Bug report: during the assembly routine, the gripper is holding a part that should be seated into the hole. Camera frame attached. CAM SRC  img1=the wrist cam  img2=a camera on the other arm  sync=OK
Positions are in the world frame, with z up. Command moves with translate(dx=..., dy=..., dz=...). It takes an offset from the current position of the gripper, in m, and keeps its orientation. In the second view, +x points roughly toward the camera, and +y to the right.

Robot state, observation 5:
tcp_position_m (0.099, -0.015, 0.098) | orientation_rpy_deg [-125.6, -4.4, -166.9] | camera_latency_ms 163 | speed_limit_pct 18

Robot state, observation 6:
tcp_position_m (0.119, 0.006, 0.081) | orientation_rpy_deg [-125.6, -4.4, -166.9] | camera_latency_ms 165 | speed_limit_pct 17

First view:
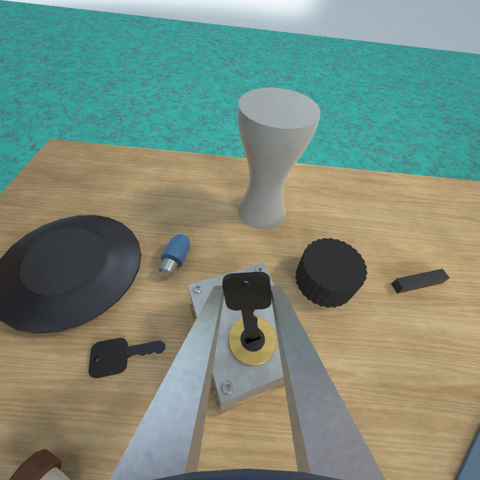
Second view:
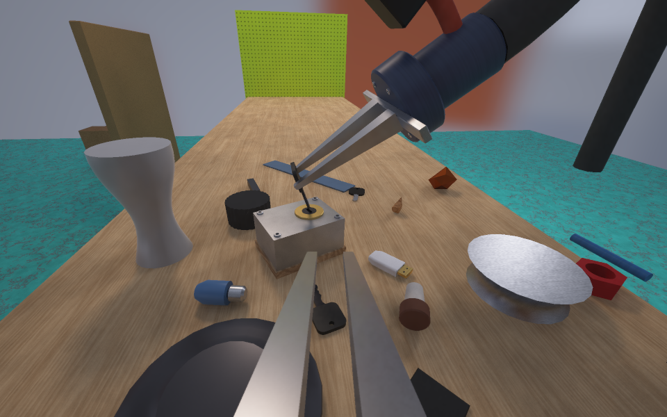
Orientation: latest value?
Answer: [-125.6, -4.4, -166.9]
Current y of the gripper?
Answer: 0.006 m
